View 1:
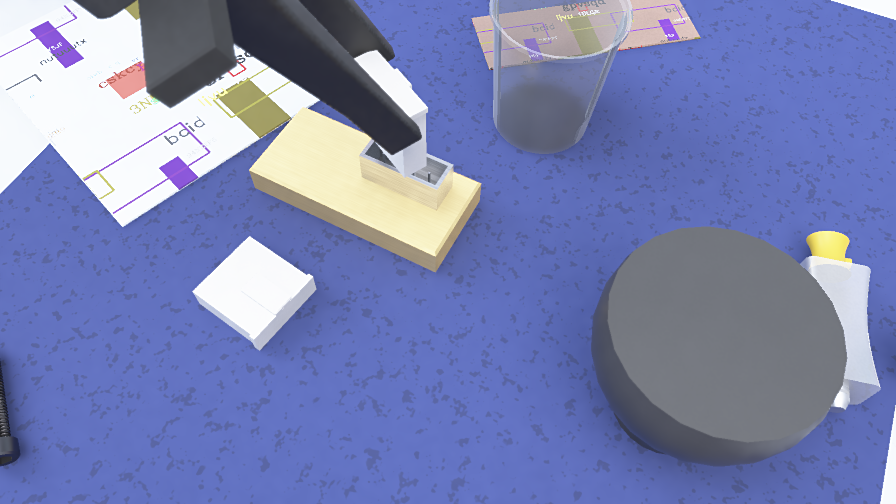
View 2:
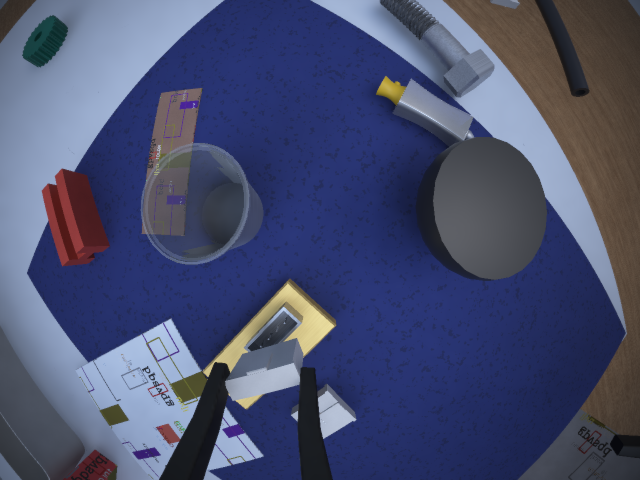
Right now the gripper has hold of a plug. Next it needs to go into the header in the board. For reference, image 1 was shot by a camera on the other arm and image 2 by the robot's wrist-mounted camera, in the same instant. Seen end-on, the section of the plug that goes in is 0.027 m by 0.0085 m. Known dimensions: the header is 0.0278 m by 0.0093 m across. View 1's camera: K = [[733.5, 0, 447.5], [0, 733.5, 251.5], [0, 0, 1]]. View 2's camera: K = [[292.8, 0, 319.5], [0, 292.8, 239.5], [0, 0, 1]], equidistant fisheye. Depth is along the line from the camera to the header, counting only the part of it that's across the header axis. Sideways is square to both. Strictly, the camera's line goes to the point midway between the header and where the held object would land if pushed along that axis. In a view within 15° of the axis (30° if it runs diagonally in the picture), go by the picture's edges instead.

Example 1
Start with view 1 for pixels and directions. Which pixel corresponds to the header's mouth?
(406, 160)
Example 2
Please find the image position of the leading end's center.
(392, 144)
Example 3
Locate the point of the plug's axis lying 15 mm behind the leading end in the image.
(390, 114)
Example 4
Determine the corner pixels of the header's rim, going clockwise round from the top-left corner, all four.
(378, 135), (448, 166), (435, 185), (364, 154)
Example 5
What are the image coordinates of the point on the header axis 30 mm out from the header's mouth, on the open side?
(403, 99)
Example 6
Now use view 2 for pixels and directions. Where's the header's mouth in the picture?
(271, 336)
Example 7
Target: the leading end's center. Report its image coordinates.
(272, 354)
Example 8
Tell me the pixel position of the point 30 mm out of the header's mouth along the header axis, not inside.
(260, 360)
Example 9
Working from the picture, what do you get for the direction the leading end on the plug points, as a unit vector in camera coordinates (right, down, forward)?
[-0.01, -0.01, 1.00]
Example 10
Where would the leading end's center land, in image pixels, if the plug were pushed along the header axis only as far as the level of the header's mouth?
(276, 345)
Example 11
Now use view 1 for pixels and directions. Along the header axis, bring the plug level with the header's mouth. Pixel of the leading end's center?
(394, 167)
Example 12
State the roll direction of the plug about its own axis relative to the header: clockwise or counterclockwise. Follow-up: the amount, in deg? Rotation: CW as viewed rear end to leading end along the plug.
27° clockwise
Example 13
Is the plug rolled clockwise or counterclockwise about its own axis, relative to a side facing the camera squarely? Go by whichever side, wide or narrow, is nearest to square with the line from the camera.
counterclockwise
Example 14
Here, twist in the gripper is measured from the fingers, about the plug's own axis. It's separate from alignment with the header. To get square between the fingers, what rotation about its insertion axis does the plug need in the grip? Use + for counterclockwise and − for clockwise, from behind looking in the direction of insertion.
-19°
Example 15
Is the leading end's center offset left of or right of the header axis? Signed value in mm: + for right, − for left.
-4.2
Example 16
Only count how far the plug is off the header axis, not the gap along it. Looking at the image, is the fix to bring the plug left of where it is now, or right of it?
The fix is to bring it right.
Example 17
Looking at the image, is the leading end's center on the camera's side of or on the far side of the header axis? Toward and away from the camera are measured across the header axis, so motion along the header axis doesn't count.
camera's side
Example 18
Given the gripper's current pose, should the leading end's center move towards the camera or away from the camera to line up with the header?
away
